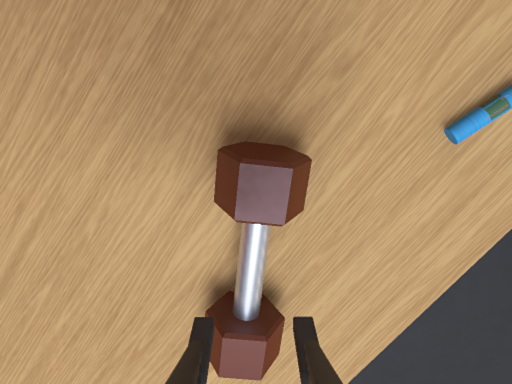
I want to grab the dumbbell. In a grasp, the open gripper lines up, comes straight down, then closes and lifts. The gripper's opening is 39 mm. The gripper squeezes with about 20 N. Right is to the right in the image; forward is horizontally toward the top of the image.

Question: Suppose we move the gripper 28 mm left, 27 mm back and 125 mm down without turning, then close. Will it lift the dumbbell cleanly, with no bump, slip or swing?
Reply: No
